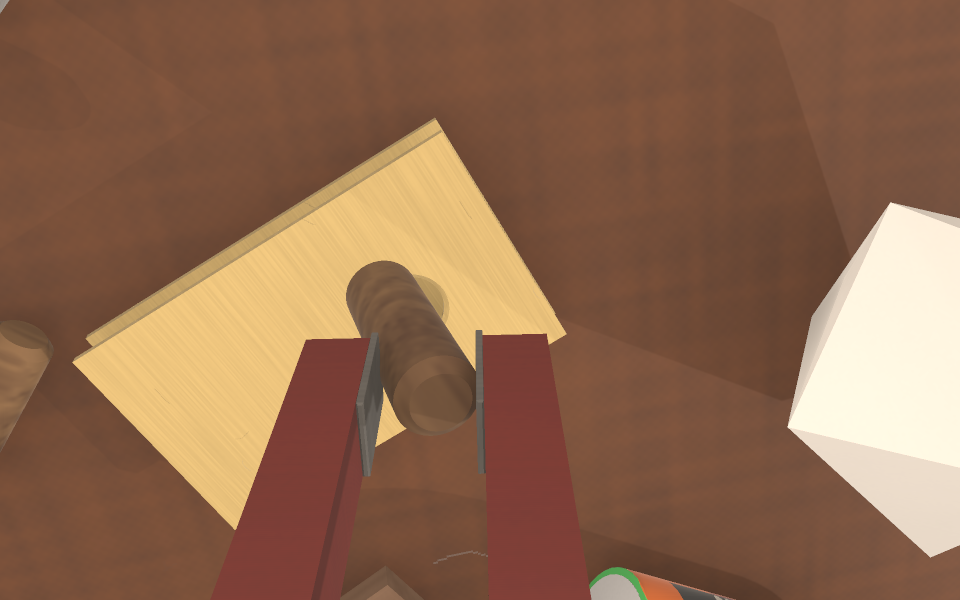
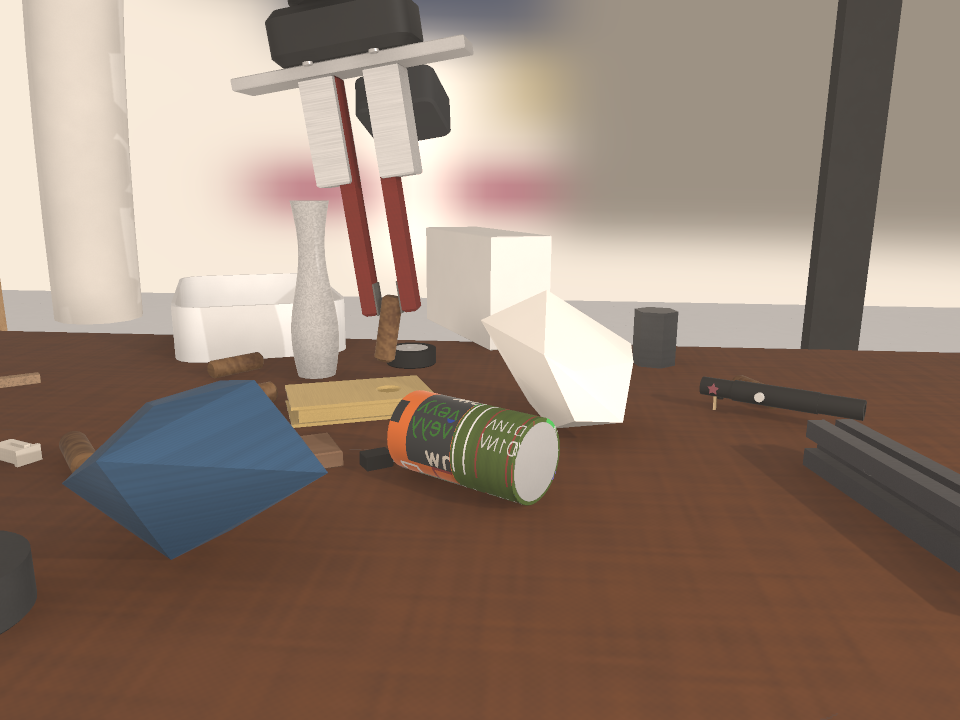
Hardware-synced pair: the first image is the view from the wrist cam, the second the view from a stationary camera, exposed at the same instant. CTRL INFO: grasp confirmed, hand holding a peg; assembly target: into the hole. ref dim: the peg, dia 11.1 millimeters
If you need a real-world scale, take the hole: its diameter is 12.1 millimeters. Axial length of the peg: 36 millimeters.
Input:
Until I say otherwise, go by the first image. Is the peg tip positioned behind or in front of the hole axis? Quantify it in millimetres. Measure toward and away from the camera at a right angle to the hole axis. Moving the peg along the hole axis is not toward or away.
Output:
In front, 10.6 mm
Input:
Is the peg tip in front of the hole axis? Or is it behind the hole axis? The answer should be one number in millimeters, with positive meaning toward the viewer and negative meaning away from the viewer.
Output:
10.6
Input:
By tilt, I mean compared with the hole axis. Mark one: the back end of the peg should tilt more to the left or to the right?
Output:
left
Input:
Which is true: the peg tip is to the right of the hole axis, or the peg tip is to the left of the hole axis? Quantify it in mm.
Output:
Left, 4.4 mm
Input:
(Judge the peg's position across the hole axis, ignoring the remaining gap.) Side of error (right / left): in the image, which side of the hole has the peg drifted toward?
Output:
Left
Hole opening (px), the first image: [410, 310]
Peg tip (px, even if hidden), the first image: [379, 290]
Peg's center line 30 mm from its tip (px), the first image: [429, 381]
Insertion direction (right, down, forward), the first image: [-0.16, -0.41, 0.90]
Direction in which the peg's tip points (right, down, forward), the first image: [-0.31, -0.39, 0.87]
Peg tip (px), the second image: [384, 360]
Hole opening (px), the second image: [388, 388]
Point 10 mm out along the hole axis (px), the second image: [388, 370]
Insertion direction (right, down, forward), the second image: [-0.01, 0.97, 0.23]
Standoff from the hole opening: 13.1 mm
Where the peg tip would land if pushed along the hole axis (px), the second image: [384, 383]
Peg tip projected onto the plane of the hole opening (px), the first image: [375, 259]
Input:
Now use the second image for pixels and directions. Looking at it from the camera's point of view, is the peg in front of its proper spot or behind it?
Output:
behind
